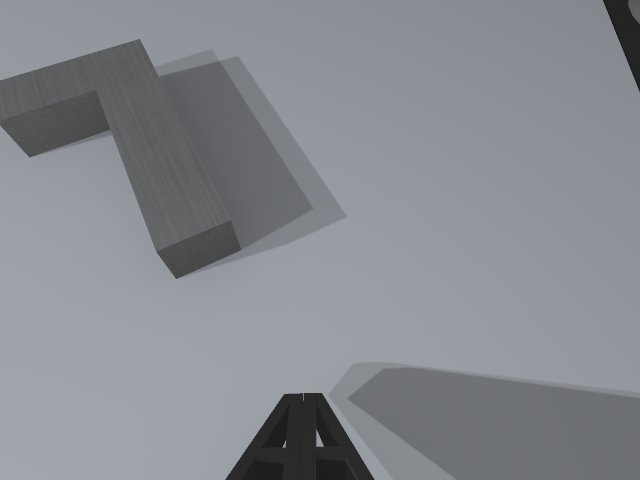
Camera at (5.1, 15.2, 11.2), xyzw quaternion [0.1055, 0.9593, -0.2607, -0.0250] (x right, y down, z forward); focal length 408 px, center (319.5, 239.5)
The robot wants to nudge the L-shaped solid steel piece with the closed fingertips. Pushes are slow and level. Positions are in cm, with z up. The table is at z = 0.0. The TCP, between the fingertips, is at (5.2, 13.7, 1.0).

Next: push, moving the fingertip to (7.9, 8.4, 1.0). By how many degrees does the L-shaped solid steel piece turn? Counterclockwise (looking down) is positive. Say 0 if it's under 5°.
0

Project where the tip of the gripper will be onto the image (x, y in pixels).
(178, 235)
